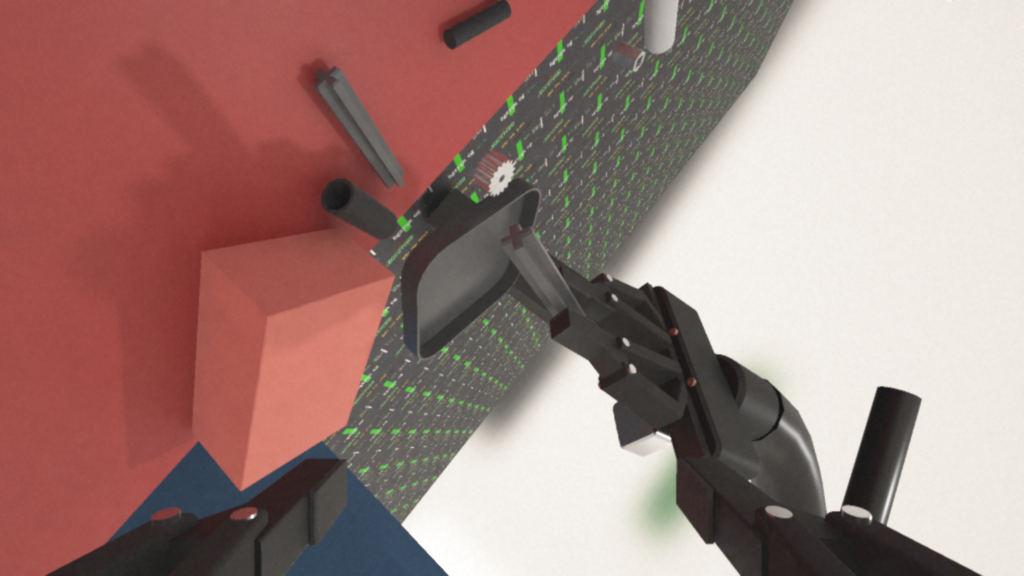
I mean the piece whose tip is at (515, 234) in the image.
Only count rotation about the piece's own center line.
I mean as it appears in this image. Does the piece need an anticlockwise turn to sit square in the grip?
no
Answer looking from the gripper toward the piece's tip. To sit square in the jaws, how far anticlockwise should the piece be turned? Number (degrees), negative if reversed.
4.0
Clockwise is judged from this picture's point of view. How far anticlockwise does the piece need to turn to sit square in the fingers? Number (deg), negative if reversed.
-4.0
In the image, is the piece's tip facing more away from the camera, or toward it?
toward
